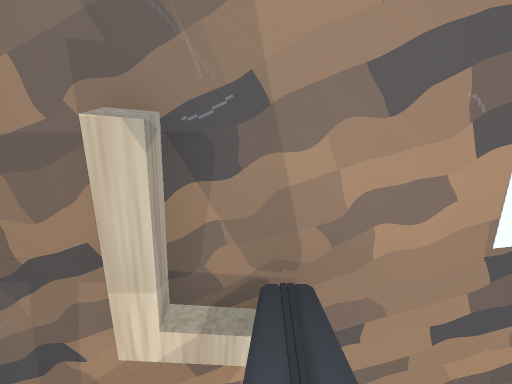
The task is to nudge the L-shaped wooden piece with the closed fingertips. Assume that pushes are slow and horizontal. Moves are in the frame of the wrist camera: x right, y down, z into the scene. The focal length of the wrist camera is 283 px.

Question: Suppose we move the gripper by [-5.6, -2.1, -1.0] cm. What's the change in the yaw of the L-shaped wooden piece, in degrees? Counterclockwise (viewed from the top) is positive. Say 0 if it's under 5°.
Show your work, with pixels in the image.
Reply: The push goes from [285, 291] to [92, 228].
In the image, it goes mostly left.
The center of mass is at [168, 282].
The push's line passes above the center of mass.
Pushing left, above the center of mass, turns it counterclockwise.
Answer: 14

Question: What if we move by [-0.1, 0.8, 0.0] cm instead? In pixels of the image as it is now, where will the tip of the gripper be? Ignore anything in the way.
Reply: [283, 316]

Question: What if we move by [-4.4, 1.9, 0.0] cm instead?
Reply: [147, 350]
